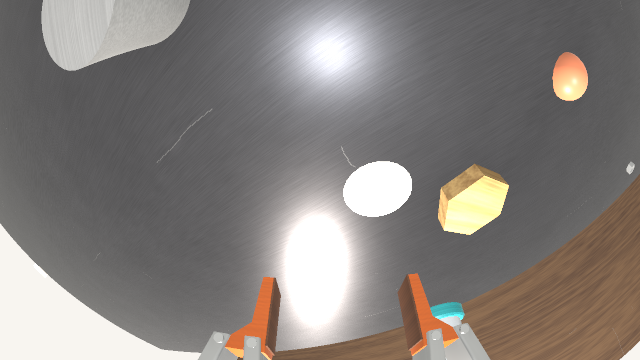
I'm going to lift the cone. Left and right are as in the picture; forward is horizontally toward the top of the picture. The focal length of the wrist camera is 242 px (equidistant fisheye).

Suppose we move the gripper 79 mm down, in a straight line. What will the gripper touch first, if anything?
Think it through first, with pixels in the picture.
Path of the gripper's tip: (341, 287) to (335, 193)
Height above the table: 65 mm to -14 mm
After 55 mm, a finger hits the cone at (387, 204).
Answer: The cone

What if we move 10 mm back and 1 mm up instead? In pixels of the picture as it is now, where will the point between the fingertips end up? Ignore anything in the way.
(340, 297)

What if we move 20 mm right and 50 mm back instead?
(364, 319)
